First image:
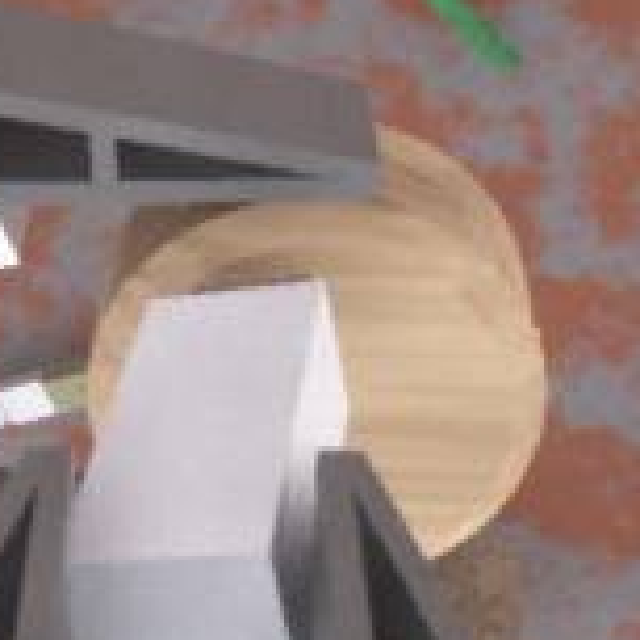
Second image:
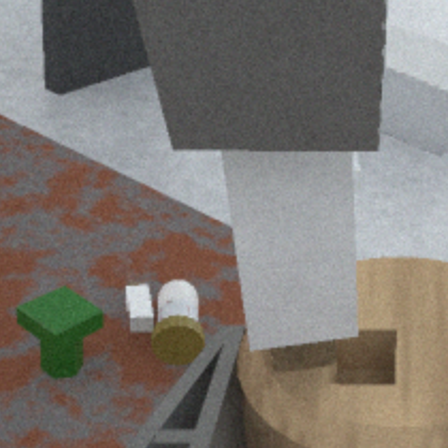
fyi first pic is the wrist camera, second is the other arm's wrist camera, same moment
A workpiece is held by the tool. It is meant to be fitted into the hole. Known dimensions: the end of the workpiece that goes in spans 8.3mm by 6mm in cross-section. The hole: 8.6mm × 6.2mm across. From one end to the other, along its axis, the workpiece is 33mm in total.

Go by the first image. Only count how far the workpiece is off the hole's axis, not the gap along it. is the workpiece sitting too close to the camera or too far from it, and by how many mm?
too close to the camera, 6 mm
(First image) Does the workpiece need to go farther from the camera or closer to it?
Farther from the camera, by 6 mm.
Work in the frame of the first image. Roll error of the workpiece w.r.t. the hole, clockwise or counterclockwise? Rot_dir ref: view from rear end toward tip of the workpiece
Counterclockwise
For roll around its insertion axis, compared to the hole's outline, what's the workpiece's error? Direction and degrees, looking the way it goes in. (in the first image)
Counterclockwise 12°
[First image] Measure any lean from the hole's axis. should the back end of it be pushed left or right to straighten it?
right
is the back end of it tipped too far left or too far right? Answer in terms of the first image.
left
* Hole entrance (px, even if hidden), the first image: x=256, y=379
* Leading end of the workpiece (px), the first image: x=259, y=314
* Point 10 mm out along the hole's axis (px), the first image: x=252, y=460
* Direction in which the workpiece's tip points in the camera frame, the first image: [0.20, -0.53, 0.82]
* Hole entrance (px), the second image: x=364, y=356
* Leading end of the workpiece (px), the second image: x=300, y=342
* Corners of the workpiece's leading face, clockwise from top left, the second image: x=269, y=320, x=322, y=313, x=333, y=365, x=277, y=372
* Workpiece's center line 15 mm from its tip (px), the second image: x=288, y=213
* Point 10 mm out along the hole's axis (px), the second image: x=362, y=269
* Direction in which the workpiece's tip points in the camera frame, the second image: [0.00, 0.74, 0.67]
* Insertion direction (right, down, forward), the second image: [0.00, 0.81, 0.59]
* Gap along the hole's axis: 1 mm
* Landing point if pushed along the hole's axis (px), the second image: x=301, y=354
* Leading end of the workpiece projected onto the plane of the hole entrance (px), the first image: x=260, y=303
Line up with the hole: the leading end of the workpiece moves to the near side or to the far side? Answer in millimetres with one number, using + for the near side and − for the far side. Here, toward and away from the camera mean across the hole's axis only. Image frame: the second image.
1
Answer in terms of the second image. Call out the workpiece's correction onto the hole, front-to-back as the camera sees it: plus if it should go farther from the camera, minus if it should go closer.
-1 mm
